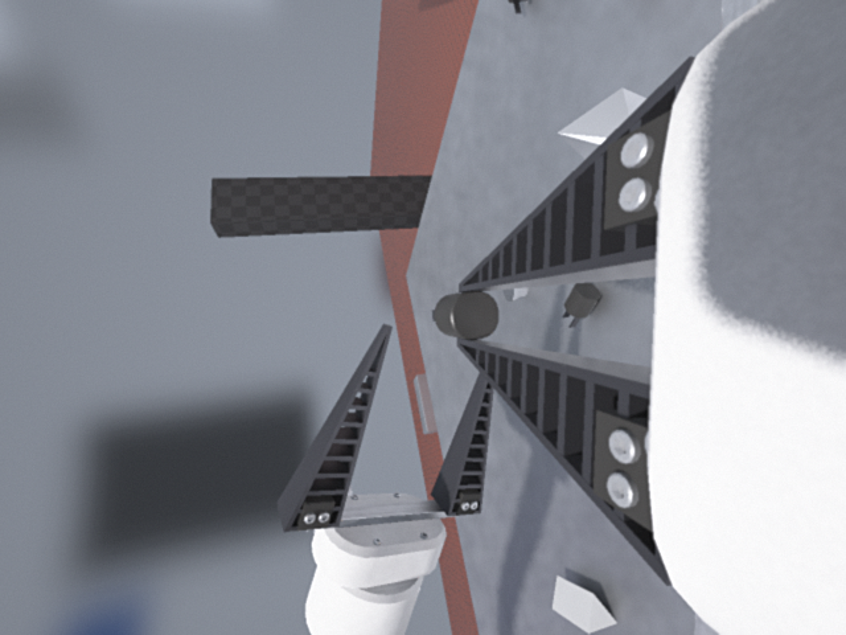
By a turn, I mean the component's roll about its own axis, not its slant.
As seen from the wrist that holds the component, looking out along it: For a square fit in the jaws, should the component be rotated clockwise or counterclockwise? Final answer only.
clockwise
